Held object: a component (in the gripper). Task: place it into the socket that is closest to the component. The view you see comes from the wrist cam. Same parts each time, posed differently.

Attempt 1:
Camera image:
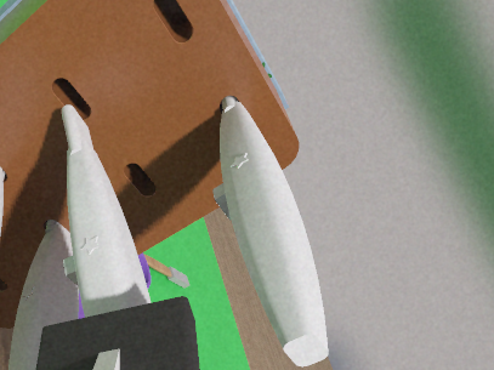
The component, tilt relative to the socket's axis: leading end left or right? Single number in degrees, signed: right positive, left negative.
-15
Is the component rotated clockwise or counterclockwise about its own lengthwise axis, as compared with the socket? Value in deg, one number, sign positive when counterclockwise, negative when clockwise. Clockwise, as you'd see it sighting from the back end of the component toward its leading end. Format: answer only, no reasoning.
-11
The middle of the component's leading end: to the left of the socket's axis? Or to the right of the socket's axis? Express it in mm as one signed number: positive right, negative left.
+1.3

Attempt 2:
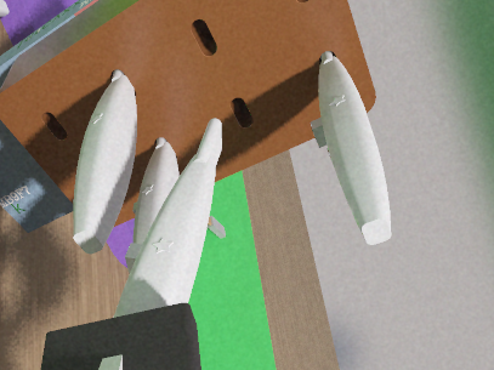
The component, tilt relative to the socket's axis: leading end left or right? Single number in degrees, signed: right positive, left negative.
+13
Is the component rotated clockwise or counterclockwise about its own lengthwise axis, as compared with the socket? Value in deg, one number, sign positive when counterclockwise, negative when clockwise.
-26
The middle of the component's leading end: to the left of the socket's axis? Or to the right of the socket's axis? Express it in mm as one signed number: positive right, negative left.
+3.3

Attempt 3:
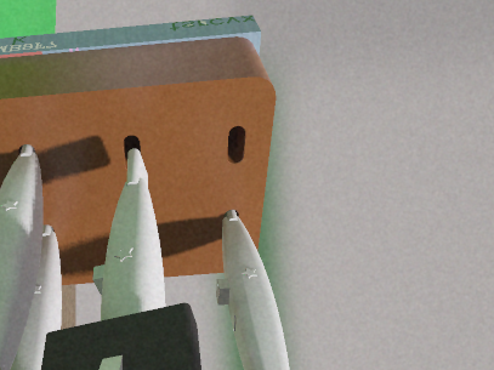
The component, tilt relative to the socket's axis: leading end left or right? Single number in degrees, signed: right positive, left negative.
+3
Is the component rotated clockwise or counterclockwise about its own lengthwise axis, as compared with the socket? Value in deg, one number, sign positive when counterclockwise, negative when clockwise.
+13
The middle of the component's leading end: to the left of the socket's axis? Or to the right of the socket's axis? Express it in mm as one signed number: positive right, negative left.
+1.3

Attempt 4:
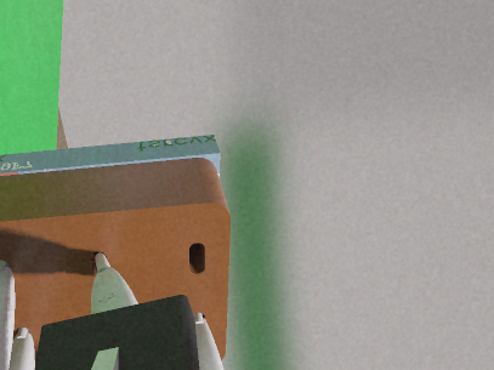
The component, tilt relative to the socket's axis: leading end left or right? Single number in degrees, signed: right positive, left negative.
-5
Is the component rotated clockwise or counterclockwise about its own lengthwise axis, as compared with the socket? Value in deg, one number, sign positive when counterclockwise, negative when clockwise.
+19
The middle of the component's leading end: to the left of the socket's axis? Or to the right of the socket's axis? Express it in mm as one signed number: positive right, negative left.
+1.4

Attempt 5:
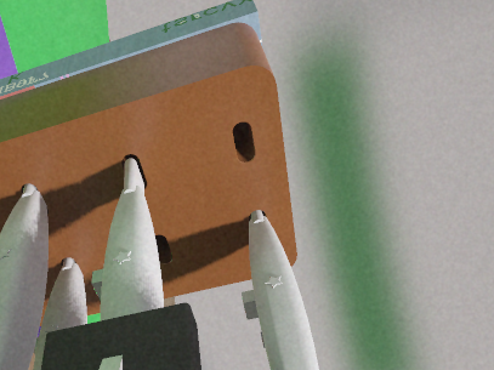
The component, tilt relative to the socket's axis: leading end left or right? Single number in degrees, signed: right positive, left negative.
0
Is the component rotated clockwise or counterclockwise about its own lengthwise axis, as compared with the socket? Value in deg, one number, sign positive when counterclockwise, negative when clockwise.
0
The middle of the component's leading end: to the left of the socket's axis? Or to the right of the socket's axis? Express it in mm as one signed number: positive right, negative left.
0.0
